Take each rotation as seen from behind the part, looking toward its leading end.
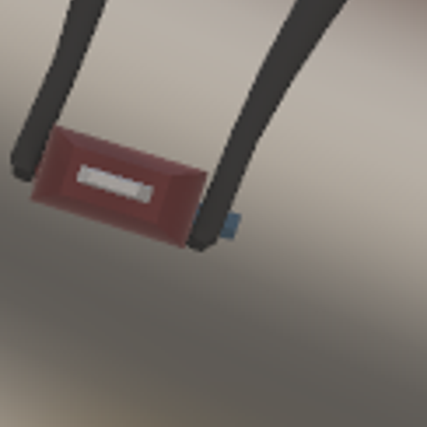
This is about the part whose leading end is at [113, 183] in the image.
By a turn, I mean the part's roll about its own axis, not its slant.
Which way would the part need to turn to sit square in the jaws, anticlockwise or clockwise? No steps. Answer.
anticlockwise

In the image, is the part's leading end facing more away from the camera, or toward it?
toward

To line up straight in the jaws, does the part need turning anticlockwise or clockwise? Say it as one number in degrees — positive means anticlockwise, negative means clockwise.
5
